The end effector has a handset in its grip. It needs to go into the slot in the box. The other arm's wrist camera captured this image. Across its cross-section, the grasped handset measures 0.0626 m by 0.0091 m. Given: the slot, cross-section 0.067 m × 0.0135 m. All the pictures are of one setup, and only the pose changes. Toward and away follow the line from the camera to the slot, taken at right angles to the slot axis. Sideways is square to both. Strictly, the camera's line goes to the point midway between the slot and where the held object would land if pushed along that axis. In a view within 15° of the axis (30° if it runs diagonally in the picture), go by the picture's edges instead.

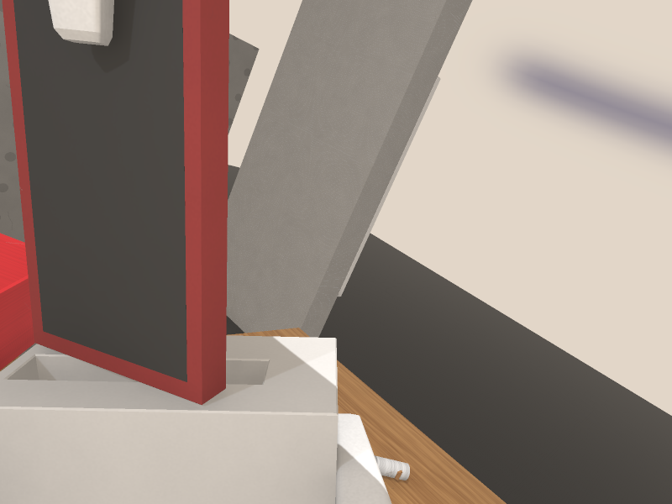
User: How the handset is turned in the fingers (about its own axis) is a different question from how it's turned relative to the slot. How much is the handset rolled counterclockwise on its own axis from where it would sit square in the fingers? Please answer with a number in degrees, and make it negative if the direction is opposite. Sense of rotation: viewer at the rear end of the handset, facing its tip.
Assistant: -27

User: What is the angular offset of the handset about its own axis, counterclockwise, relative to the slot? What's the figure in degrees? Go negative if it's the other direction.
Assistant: -27

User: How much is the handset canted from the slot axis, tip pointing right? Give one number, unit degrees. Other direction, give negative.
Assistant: -2
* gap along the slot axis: 1.1 mm

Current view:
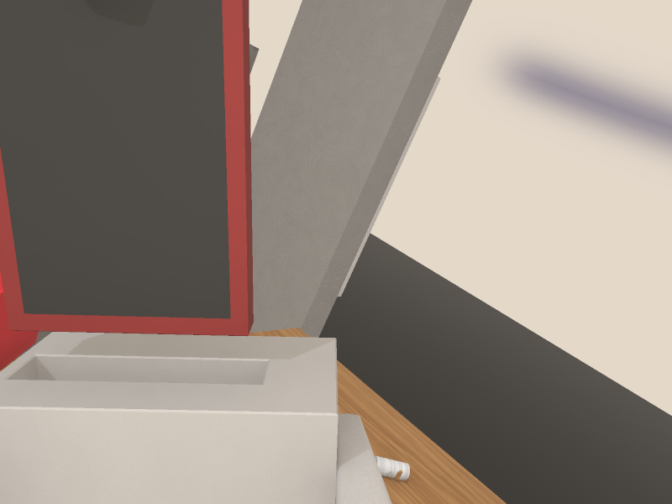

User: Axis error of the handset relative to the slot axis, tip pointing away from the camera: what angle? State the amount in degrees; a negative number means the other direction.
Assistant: 0

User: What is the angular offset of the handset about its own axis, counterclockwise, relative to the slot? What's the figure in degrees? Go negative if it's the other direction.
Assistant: 0

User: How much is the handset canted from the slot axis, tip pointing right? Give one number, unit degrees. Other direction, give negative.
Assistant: 0

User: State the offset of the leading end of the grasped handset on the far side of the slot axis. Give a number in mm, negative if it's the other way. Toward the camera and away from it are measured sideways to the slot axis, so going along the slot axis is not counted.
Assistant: +1.8
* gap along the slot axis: 11.9 mm

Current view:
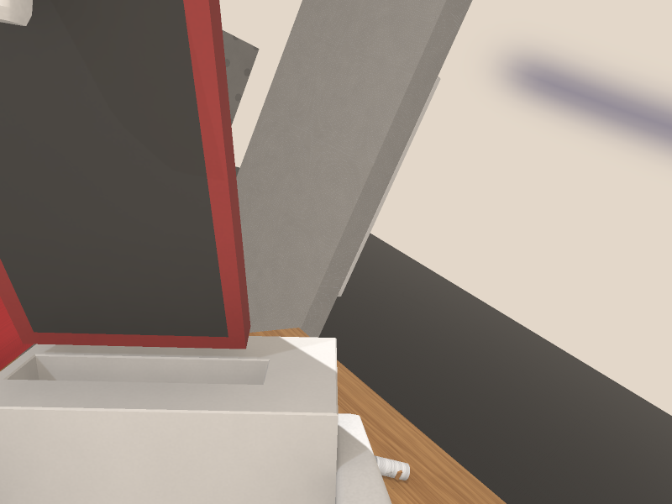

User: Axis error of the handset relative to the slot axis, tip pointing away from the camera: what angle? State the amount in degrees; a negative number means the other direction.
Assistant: +19

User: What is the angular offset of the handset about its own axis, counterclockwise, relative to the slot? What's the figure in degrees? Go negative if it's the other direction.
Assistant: 0

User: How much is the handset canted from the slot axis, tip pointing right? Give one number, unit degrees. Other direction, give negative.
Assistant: +8

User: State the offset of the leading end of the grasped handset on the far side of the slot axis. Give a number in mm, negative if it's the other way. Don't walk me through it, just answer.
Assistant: +9.5
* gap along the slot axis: 5.8 mm

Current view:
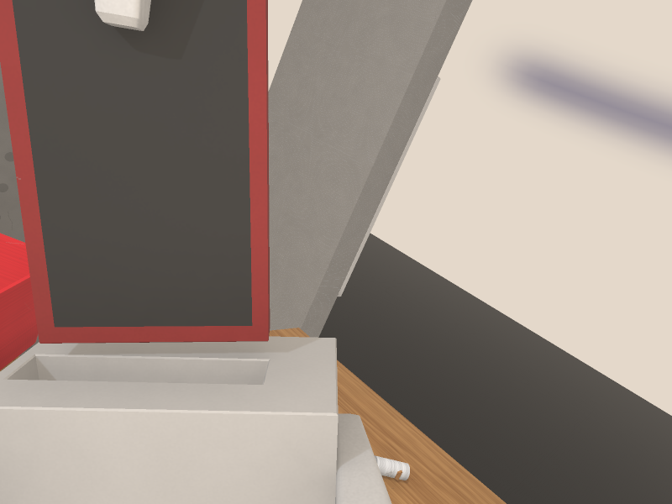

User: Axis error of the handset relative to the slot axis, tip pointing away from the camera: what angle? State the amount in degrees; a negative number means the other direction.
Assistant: 0

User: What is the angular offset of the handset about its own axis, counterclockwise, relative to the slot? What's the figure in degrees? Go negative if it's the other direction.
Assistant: +4

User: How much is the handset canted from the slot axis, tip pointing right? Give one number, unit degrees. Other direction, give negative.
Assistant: 0

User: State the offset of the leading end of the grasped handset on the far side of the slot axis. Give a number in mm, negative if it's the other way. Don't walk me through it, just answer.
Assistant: +7.2
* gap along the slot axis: 5.9 mm

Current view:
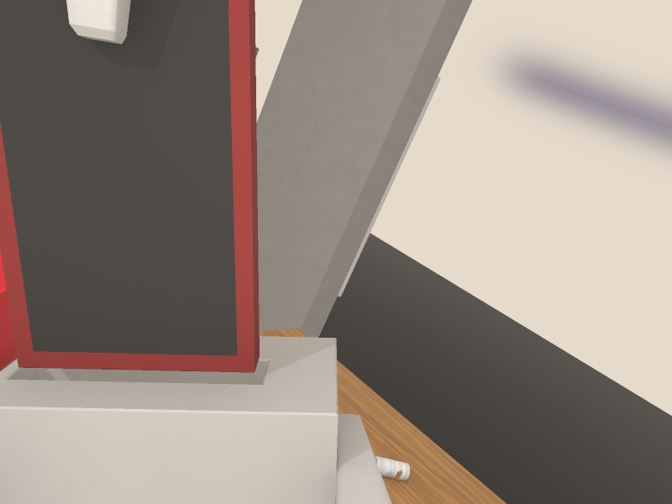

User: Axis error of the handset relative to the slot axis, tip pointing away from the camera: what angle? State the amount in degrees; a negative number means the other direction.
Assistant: 0

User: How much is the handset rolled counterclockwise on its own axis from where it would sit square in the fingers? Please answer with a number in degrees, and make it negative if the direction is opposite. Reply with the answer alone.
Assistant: 0

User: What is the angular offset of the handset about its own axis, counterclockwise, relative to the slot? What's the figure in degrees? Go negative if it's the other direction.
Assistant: 0

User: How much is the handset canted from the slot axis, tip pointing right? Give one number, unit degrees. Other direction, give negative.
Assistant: 0

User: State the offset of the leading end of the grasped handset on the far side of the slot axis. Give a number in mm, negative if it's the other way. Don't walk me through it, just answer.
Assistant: 0.0
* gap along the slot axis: 1.9 mm

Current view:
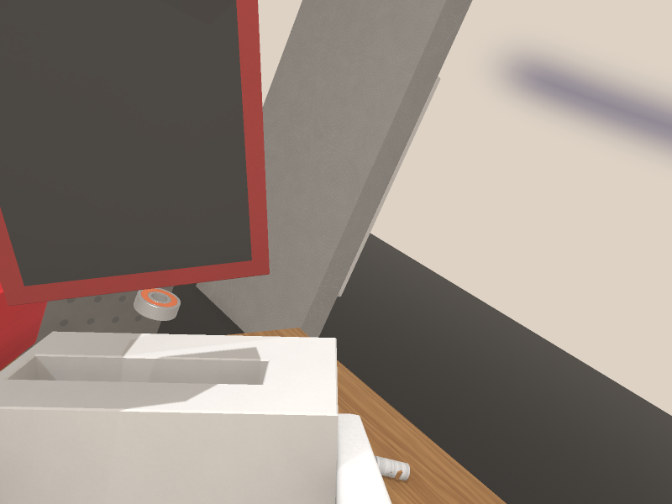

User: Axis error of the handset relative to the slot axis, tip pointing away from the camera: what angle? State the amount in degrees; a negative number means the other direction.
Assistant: +11

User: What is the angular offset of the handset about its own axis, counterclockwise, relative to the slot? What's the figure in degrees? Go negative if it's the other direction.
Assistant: +16

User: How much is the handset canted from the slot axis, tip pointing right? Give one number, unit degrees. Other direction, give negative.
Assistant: +5

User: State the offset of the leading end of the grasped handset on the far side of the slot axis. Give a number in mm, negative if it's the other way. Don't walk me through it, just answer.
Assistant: -1.3
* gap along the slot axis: 25.6 mm

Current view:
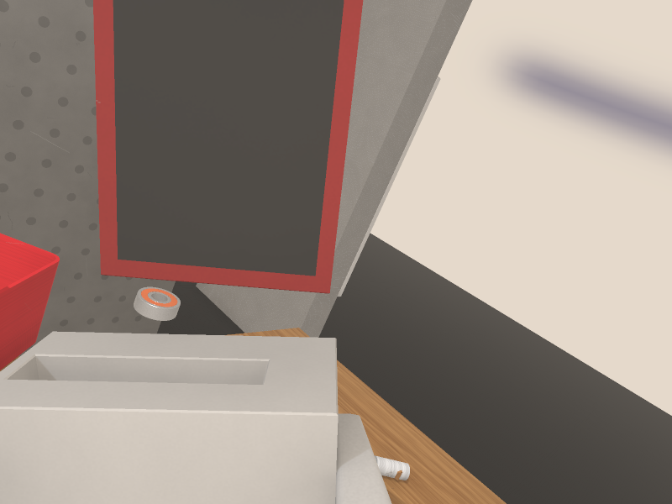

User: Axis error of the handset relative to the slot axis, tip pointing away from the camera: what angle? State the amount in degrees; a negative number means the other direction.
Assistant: +3

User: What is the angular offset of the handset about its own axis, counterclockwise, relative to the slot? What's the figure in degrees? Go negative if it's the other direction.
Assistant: +3

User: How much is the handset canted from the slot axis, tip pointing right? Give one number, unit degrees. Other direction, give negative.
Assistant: -4

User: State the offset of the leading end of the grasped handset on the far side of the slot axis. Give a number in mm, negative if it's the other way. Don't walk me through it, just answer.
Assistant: +4.5
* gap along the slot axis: 22.9 mm

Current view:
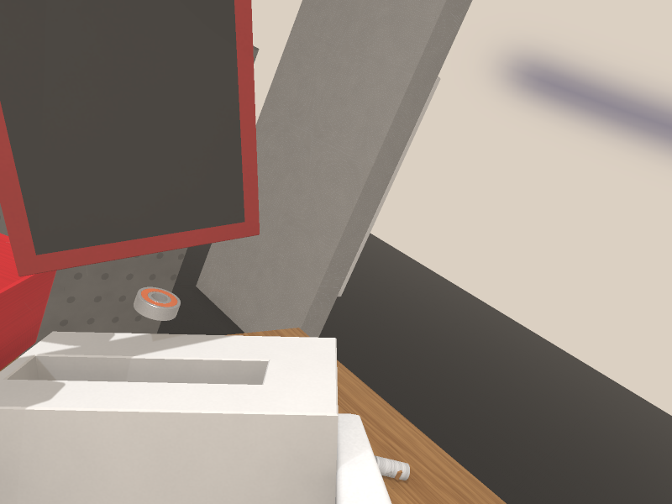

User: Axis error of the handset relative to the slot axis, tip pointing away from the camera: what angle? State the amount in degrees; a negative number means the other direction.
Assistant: +8

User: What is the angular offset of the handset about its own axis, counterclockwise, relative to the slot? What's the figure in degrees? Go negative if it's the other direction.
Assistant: +30

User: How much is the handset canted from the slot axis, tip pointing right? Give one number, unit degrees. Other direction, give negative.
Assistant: +3

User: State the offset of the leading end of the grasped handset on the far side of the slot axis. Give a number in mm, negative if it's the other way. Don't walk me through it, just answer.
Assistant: +9.8
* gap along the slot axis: 31.6 mm
